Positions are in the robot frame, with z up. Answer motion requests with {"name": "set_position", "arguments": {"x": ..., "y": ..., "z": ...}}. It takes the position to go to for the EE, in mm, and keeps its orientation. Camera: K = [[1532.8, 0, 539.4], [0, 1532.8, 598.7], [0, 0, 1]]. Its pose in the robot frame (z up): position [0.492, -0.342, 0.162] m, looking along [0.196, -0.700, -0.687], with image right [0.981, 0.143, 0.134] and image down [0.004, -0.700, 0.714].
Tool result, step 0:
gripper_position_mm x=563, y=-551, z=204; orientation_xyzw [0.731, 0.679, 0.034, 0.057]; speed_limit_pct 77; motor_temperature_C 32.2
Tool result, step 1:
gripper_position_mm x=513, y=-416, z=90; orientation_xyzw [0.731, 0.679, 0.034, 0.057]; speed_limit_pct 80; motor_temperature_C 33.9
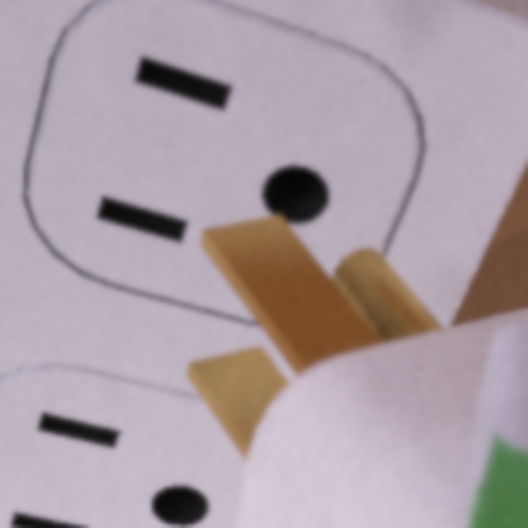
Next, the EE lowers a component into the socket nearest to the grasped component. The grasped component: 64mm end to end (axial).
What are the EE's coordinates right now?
x=513, y=-416, z=90
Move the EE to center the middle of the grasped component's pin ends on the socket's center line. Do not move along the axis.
{"name": "set_position", "arguments": {"x": 508, "y": -413, "z": 90}}
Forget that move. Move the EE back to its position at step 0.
{"name": "set_position", "arguments": {"x": 563, "y": -551, "z": 204}}
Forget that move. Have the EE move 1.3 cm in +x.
{"name": "set_position", "arguments": {"x": 526, "y": -416, "z": 90}}
